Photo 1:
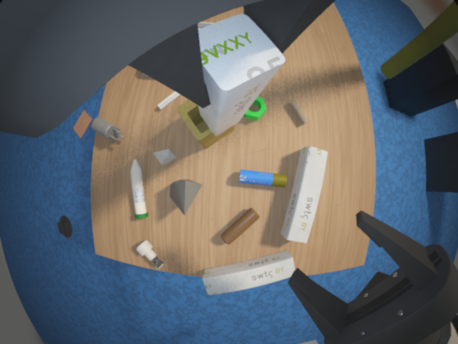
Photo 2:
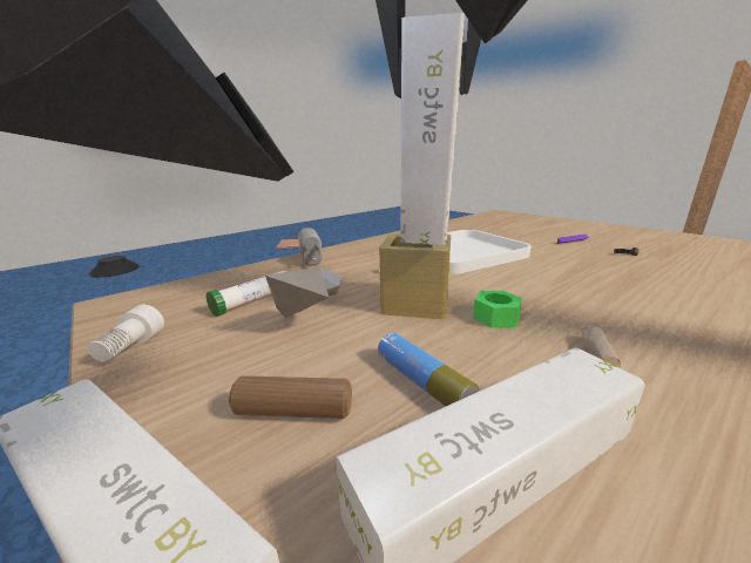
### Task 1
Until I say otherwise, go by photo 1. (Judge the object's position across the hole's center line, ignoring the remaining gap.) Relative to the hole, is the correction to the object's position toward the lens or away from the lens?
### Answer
Away from the lens

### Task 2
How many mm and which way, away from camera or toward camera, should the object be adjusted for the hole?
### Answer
10.7 mm away from the camera.

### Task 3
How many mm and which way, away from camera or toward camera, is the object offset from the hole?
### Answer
10.7 mm toward the camera.

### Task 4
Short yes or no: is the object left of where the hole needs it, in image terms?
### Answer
No

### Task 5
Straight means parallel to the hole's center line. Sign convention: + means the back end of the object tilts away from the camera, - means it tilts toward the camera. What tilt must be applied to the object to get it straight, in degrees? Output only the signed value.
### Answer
+8

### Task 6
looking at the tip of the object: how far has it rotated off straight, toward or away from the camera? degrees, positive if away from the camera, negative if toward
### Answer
+8°

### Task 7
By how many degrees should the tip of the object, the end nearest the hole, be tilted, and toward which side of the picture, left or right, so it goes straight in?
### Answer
4° to the right

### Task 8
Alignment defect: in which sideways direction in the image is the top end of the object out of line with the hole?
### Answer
Right
